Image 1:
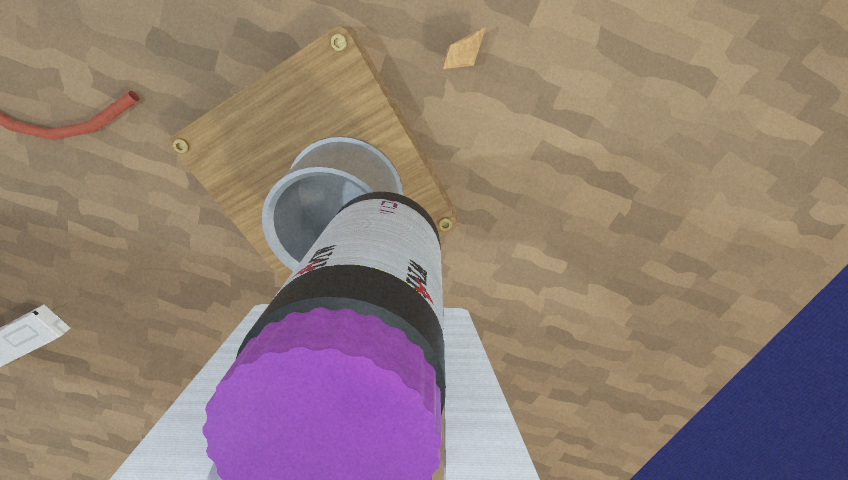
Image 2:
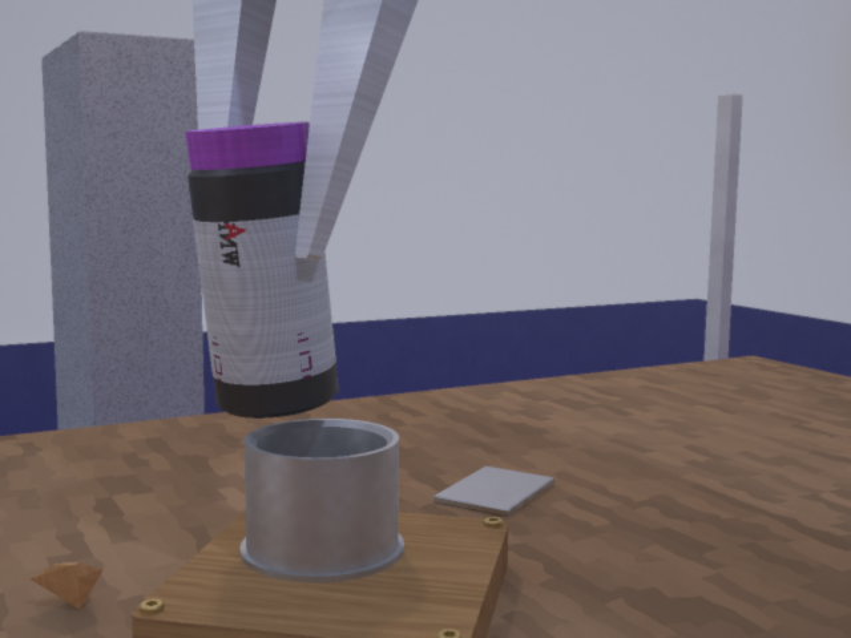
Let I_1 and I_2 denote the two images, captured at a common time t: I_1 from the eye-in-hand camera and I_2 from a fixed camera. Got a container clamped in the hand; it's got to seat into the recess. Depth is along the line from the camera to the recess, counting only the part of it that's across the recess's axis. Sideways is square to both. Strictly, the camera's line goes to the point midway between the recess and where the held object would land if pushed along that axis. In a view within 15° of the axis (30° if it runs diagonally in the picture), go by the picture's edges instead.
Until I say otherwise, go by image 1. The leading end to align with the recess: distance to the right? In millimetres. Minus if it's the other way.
-23
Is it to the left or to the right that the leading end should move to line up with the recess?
Left
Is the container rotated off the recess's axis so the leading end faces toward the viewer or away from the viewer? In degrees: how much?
Away, 6.5°
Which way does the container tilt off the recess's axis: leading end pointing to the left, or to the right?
Right
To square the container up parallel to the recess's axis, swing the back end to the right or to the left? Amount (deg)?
Right, 2.2°
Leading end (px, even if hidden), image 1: (384, 244)
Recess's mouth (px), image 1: (326, 229)
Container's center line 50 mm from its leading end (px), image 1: (363, 311)
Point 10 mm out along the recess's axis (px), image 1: (320, 240)
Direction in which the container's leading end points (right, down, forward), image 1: [0.02, -0.35, 0.94]
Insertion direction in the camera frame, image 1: [0.03, -0.46, 0.89]
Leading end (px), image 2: (278, 400)
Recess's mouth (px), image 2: (322, 437)
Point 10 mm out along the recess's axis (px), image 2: (322, 408)
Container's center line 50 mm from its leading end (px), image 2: (262, 260)
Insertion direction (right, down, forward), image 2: [-0.01, 0.99, 0.15]
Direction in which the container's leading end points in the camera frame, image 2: [0.07, 0.97, 0.23]
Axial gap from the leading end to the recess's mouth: 9 mm
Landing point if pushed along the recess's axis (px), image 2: (278, 424)
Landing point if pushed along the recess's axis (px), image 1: (387, 234)
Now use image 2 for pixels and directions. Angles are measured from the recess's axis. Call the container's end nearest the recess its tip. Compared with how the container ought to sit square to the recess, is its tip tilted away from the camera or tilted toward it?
Away from the camera
